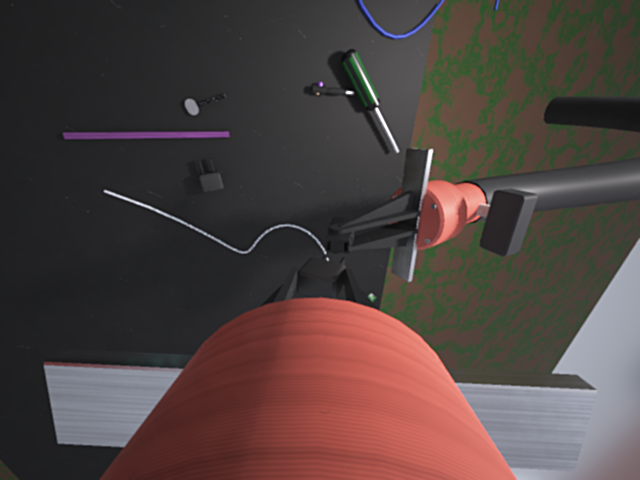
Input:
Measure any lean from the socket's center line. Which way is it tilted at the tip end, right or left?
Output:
right

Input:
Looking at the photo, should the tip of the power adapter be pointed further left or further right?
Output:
It should be pointed further left.

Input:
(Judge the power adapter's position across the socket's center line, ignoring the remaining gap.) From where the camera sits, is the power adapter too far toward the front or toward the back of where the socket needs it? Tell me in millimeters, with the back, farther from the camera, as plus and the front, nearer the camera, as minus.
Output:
+4.5 mm

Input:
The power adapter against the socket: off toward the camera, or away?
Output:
away

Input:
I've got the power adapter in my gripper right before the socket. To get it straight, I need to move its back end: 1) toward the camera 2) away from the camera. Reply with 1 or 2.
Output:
1
